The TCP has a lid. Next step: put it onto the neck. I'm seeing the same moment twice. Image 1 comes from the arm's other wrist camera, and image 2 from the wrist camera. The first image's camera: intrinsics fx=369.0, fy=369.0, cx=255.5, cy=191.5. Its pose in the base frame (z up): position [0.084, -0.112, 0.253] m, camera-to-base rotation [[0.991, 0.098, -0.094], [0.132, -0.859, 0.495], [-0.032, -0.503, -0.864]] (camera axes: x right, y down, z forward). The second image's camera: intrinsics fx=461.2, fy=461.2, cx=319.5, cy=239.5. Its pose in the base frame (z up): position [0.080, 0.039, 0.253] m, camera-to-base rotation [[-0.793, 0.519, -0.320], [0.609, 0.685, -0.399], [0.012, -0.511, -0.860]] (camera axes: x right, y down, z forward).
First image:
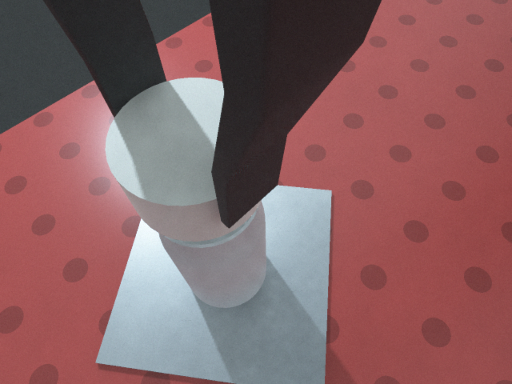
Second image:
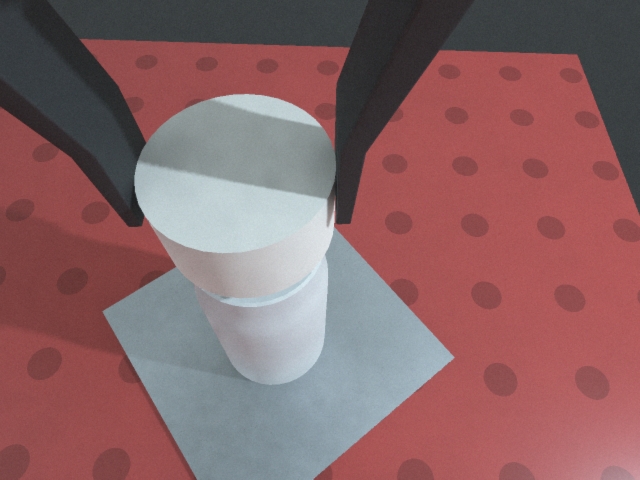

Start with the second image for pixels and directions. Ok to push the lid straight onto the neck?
Yes. It's lined up and straight, so slide it straight on.
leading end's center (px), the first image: [199, 179]
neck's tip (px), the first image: [203, 193]
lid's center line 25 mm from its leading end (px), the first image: [188, 140]
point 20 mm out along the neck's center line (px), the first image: [195, 167]
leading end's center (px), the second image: [250, 220]
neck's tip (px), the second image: [254, 240]
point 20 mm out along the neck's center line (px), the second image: [247, 207]
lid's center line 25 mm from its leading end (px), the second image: [237, 172]
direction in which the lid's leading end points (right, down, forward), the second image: [0.01, 0.50, 0.87]
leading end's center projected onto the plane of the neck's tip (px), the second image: [254, 240]
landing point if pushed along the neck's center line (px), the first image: [203, 194]
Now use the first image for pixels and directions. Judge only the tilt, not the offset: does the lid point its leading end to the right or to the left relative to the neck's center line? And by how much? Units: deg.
left, 1°
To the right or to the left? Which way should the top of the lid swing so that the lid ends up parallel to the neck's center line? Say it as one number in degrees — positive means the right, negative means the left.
-1
